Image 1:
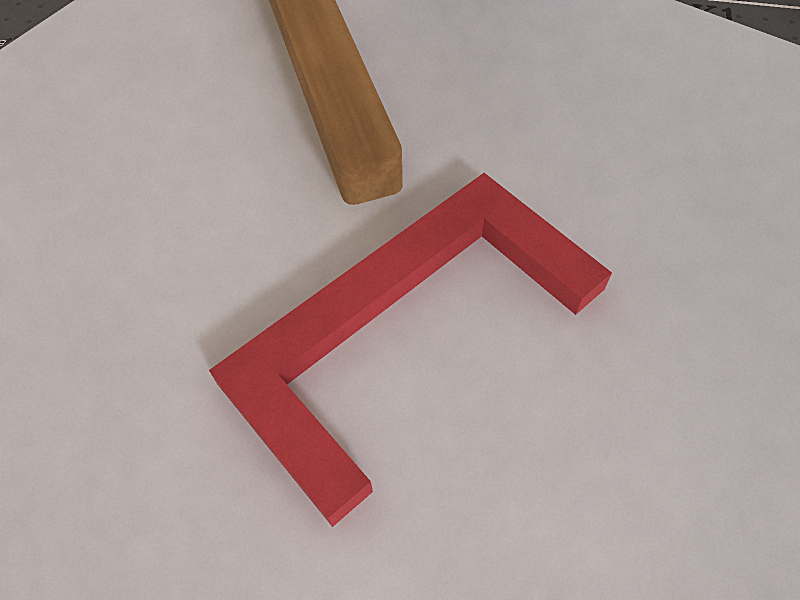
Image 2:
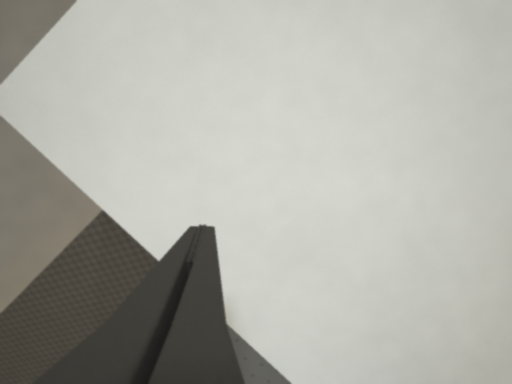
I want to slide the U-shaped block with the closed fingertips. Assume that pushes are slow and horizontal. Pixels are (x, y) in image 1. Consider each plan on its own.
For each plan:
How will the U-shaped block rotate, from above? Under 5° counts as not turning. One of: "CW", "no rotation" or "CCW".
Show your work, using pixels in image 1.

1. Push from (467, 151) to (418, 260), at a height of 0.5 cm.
Center of mass: (398, 309)
Looking along the push, its line passes 0.1 cm right of the center of mass.
The fingertip meets that side 63° from head-on, so it slides along it, and the force ends up left of the center of mass.
That turns it clockwise.
Answer: CW

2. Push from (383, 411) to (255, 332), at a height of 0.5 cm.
Center of mass: (398, 309)
Looking along the push, its line passes 3.6 cm left of the center of mass.
Pushing on the left turns it clockwise.
Answer: CW
